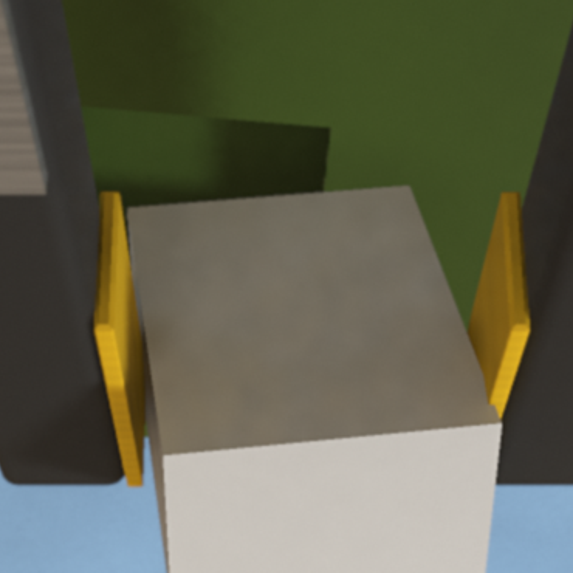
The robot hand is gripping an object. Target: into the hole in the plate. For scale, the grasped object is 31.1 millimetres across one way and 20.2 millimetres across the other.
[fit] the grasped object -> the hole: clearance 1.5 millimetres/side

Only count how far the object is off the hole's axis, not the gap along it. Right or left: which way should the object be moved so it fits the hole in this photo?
left
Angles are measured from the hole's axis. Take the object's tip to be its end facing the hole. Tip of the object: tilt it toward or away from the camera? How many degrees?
Toward, 2°
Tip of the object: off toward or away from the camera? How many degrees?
Away, 2°
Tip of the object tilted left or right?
Left
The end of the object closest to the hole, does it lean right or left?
It leans left.
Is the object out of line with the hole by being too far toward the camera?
Yes
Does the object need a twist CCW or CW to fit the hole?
It needs a 4° twist CW.
